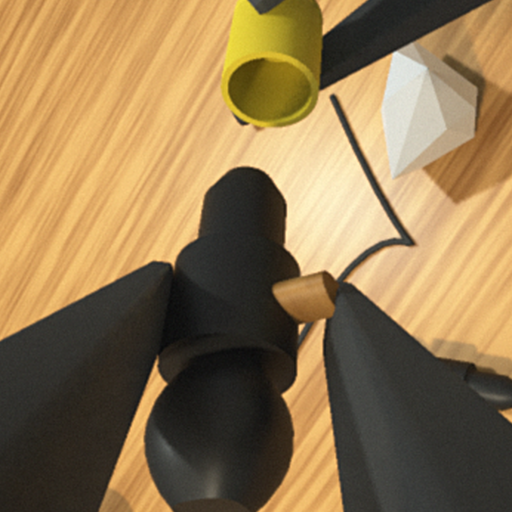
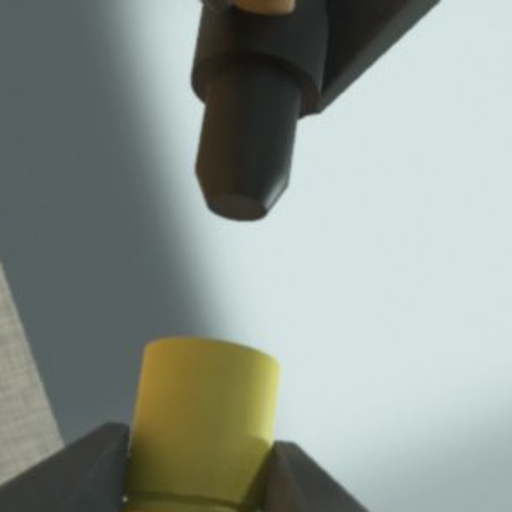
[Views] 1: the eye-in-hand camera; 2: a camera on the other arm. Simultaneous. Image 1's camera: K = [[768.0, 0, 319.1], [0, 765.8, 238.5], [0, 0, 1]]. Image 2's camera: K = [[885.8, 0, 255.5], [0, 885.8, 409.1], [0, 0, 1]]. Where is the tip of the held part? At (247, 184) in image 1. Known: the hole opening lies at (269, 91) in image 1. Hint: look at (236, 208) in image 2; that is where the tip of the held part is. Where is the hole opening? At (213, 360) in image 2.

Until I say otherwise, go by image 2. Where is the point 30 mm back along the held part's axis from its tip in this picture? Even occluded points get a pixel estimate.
(260, 50)
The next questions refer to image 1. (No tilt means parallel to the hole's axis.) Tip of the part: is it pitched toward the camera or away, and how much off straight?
Away, 2°
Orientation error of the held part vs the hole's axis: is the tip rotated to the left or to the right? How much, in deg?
left, 1 deg
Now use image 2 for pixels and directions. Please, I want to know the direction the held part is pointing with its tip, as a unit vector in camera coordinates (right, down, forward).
[-0.13, 0.97, -0.21]
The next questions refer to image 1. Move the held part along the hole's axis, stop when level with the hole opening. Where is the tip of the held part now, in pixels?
(259, 93)
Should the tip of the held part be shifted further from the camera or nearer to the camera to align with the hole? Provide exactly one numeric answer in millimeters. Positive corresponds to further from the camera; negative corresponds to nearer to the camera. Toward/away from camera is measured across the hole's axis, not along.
-1.0
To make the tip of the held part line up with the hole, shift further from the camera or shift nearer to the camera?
nearer
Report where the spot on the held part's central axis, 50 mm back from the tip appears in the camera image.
(223, 413)
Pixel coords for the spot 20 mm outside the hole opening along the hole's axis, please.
(261, 156)
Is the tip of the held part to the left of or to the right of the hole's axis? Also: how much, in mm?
left, 2.1 mm
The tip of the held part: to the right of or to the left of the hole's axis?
left
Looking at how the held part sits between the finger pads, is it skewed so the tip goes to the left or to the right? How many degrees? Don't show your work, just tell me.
left, 1 deg
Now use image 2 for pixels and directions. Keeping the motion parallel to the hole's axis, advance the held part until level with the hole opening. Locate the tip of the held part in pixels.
(215, 364)
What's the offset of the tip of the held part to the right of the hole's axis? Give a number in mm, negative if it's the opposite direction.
+0.5
